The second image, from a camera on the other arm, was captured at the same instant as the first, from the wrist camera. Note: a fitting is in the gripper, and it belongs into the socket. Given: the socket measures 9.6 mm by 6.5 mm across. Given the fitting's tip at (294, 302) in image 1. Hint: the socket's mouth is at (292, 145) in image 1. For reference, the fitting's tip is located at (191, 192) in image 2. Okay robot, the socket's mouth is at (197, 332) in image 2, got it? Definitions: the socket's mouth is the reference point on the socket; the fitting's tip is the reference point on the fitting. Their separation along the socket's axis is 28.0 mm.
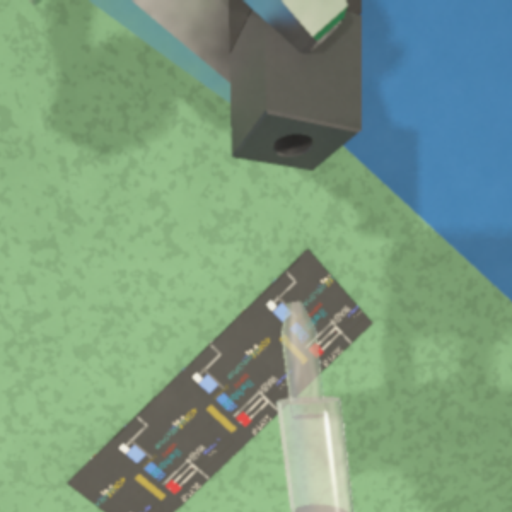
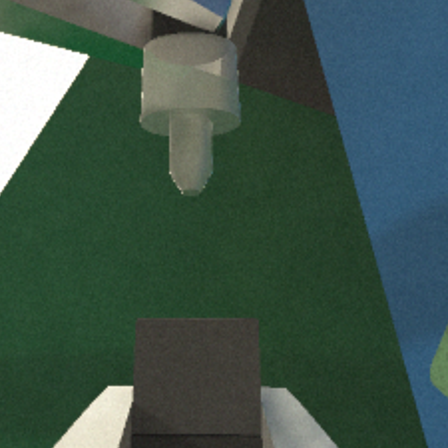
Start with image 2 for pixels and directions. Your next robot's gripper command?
Tilt the fitting's back end 6.7° to the near side, pivoting on its tip. Shift the fitting 1.3 mm right. Then slide it straight in.
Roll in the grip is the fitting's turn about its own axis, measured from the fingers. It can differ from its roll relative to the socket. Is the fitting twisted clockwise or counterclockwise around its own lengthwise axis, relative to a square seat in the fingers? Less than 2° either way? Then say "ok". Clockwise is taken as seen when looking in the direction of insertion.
clockwise
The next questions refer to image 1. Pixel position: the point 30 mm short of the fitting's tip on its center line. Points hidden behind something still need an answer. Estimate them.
(314, 465)
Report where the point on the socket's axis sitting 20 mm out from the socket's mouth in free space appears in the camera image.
(294, 259)
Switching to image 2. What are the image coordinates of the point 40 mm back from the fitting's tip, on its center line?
(189, 47)
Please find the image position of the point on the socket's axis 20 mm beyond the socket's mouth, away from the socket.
(197, 230)
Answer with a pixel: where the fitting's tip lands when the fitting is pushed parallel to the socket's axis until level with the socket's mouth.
(189, 331)
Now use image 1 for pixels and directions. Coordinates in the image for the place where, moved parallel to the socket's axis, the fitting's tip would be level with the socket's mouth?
(293, 142)
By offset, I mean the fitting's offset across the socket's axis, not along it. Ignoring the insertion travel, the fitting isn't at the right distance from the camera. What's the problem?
It's too close to the camera.
